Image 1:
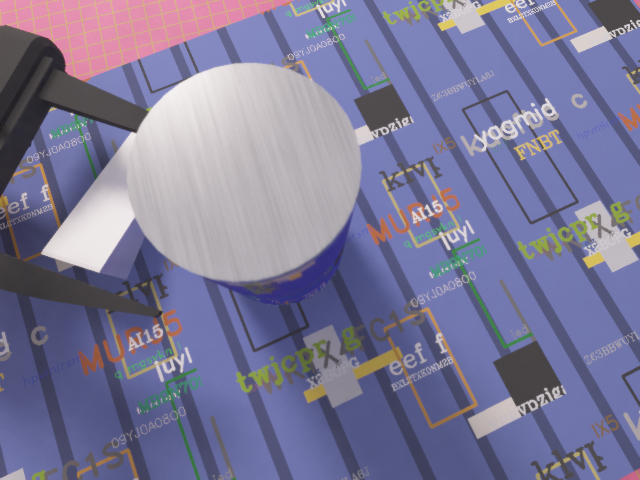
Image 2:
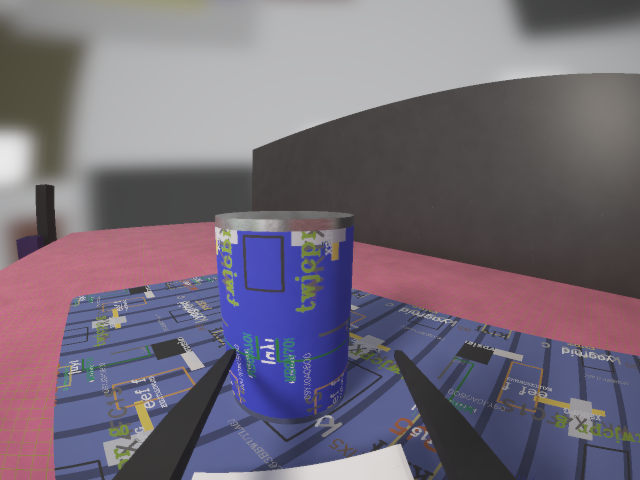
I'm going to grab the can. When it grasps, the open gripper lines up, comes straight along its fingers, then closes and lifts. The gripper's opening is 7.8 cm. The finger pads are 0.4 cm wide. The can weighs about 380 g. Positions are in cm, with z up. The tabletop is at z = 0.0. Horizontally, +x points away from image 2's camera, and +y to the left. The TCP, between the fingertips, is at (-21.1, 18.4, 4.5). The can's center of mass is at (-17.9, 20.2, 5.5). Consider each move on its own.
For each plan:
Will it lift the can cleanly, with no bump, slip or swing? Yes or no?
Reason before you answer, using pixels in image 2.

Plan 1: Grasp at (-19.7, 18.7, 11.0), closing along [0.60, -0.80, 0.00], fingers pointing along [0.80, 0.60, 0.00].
Open fingertips: (230, 220) and (368, 214)
Their height above the table: 11.0 cm
Way in: clear.
The fingers overlap it by 1.4 cm from their tips.
They meet a corner or a slope.
That's too steep for friction to hold.
Answer: No

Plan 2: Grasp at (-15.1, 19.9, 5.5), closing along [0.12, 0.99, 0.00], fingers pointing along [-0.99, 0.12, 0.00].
Open fingertips: (241, 289) and (353, 296)
Their height above the table: 5.5 cm
Way in: clear.
The fingers overlap it by 0.8 cm from their tips.
They meet a corner or a slope.
That's too steep for friction to hold.
Answer: No
